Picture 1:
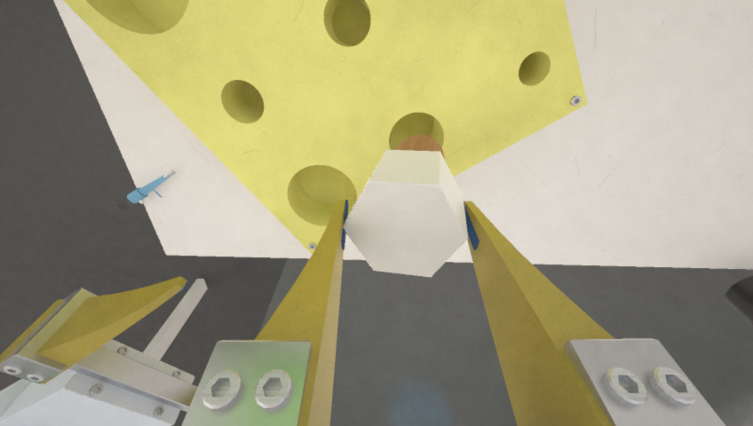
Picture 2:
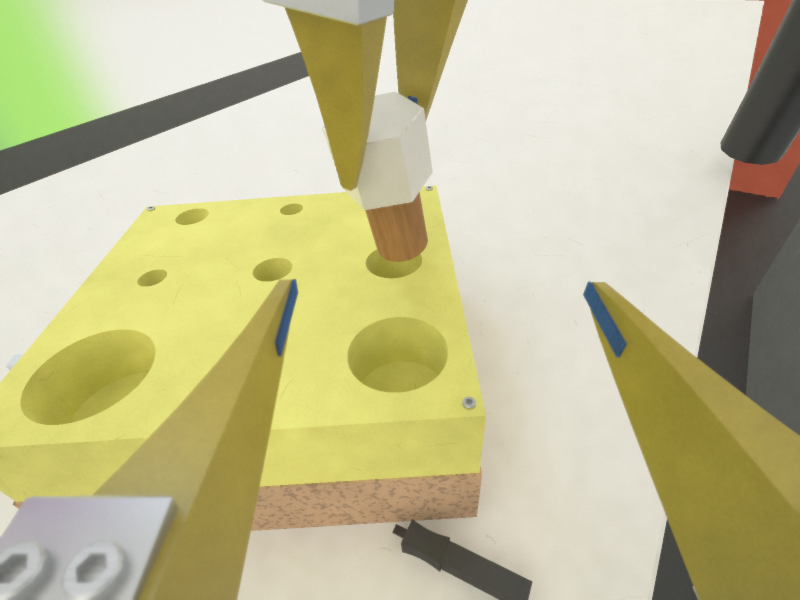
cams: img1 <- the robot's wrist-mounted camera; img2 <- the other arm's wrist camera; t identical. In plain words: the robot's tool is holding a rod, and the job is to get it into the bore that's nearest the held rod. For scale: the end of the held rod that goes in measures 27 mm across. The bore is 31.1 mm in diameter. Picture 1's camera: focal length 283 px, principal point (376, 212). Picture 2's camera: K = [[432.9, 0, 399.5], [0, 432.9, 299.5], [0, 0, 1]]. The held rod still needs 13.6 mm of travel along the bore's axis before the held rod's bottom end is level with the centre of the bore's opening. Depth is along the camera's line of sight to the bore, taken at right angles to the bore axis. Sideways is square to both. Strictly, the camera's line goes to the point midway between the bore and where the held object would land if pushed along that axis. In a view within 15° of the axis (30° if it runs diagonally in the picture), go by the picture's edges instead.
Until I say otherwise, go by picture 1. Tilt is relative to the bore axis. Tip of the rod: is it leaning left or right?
Right.
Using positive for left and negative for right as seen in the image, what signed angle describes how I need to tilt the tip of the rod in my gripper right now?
11.0°
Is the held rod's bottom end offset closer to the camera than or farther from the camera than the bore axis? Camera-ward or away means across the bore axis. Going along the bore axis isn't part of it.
Farther
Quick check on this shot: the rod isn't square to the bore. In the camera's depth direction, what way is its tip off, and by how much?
Away from the camera, 5.8°
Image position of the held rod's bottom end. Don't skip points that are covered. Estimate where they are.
(418, 159)
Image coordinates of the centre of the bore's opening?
(416, 140)
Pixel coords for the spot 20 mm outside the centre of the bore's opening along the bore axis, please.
(421, 152)
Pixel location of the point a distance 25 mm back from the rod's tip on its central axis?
(414, 178)
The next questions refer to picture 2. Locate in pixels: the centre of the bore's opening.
(393, 260)
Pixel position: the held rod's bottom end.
(402, 242)
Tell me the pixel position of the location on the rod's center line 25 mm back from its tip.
(393, 205)
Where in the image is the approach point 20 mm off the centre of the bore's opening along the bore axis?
(391, 229)
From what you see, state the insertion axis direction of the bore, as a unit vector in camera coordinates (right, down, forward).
[0.06, 0.75, 0.65]
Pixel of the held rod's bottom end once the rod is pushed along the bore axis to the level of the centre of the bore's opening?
(403, 263)
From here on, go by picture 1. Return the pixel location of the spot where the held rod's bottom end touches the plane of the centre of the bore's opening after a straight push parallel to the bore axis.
(415, 151)
